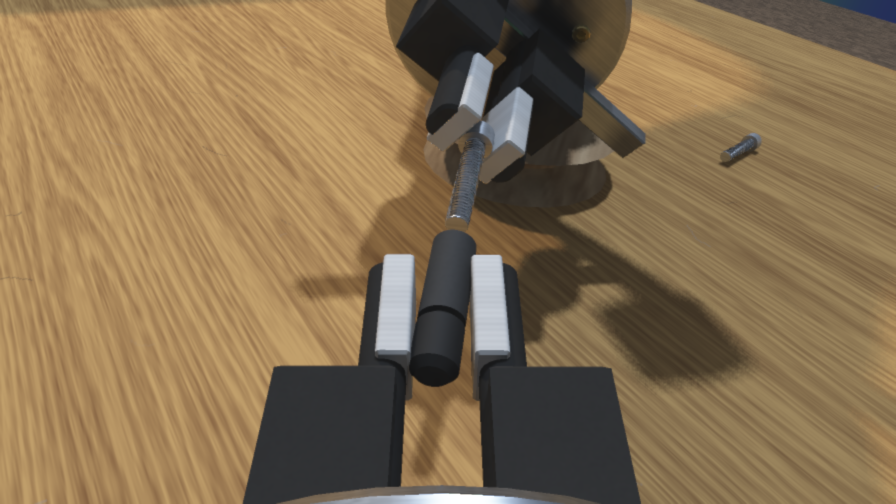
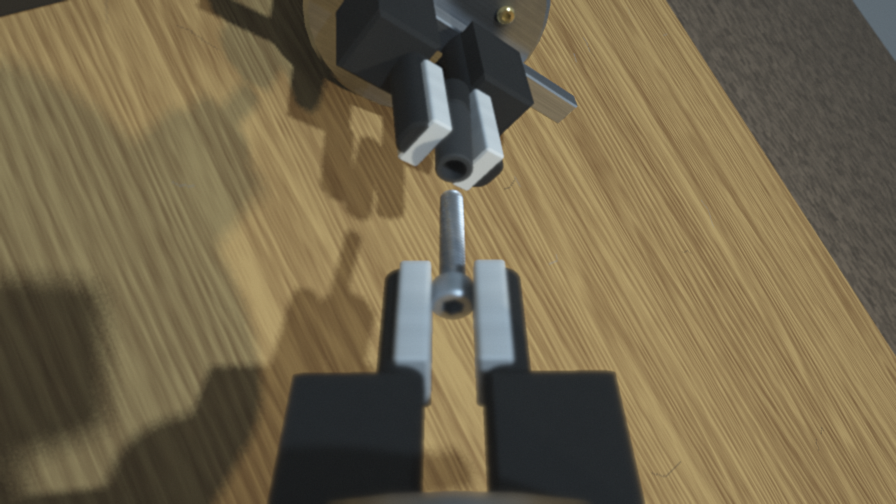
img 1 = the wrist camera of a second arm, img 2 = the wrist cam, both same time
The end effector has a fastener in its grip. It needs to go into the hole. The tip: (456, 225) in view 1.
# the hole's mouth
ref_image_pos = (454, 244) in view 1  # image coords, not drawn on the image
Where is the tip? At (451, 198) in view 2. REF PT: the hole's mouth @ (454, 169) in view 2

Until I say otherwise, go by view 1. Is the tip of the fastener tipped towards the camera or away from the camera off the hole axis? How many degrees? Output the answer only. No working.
away, 3 deg
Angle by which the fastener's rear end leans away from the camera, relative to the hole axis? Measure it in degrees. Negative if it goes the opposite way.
-3
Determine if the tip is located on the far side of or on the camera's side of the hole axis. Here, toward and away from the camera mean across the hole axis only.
far side
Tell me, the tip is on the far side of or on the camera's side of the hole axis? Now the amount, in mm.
far side, 1.8 mm
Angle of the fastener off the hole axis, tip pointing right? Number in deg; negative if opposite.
-2
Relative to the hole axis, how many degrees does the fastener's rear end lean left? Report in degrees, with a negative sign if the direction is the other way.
-2
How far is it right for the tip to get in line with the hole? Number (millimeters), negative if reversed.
0.3
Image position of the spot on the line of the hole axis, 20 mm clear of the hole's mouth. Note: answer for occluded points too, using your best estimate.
(466, 179)
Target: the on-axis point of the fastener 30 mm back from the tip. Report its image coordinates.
(478, 133)
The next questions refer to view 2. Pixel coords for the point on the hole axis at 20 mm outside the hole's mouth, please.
(455, 236)
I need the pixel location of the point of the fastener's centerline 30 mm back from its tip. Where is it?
(452, 305)
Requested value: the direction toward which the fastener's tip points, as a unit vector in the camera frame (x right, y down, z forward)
[0.00, -0.69, 0.72]
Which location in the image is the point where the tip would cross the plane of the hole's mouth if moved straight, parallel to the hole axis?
(451, 175)
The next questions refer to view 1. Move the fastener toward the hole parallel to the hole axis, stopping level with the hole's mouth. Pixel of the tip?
(451, 250)
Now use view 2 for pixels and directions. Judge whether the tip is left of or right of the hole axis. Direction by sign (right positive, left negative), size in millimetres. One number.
-0.7
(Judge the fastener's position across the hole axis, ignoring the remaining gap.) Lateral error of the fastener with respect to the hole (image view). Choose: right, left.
Left
